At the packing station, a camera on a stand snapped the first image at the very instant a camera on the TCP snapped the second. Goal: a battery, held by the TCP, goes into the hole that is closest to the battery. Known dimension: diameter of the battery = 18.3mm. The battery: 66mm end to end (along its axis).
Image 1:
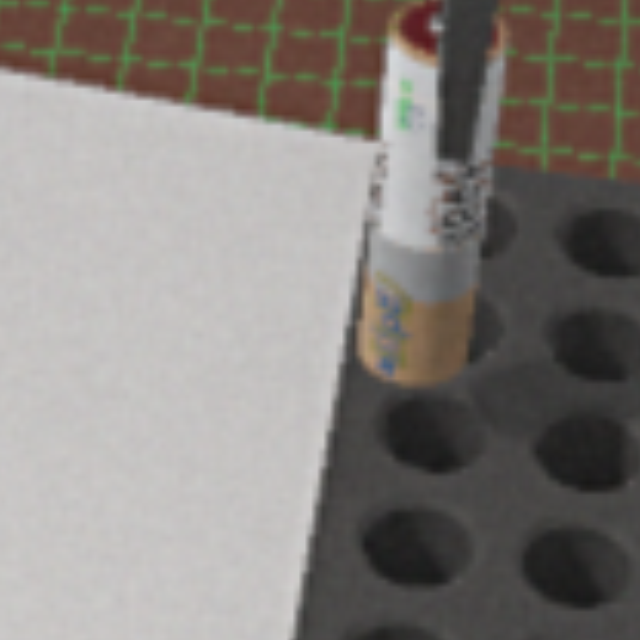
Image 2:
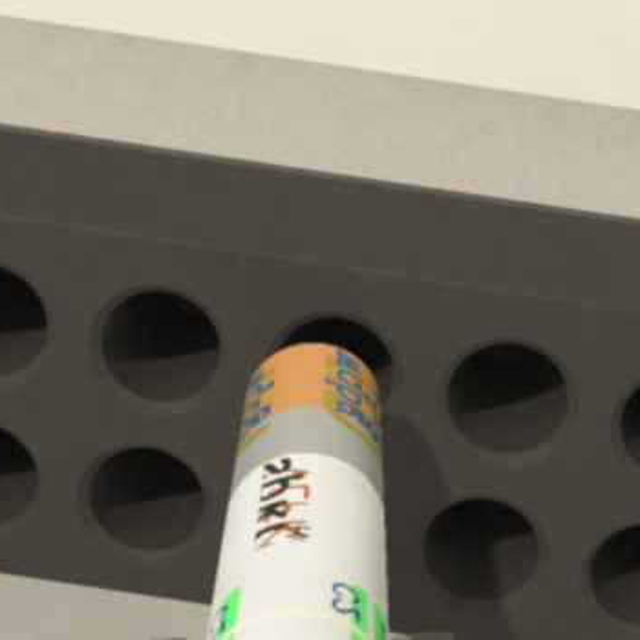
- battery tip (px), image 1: (412,352)
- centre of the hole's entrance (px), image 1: (436,427)
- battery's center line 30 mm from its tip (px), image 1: (429,209)
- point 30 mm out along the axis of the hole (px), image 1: (448,301)
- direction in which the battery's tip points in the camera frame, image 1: [-0.09, 0.73, 0.68]
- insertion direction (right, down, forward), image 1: [-0.07, 0.66, 0.75]
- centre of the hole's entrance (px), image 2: (332,377)
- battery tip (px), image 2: (313,402)
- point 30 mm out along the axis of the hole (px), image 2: (306,480)
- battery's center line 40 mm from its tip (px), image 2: (301,583)
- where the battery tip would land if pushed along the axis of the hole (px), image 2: (329,345)
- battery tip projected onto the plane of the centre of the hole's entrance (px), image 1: (405,428)
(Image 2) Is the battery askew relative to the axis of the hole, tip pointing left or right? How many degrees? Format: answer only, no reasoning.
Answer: left, 5.8°
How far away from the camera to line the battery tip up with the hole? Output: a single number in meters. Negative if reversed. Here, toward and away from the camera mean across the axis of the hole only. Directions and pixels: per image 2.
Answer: 0.0050
